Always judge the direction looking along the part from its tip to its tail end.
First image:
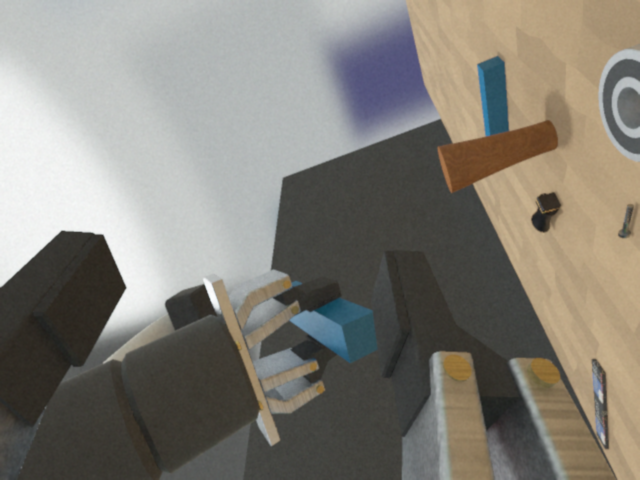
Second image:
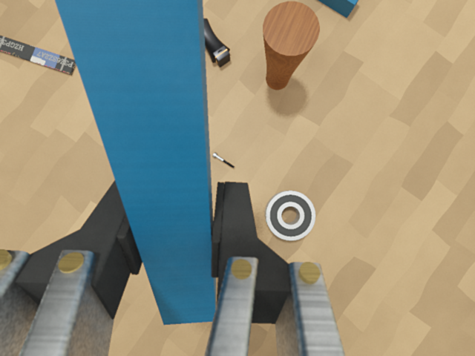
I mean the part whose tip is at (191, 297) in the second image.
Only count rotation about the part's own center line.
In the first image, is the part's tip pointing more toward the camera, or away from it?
Toward
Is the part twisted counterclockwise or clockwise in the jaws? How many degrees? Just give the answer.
Clockwise, 4.0°
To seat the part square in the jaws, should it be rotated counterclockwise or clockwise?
Counterclockwise
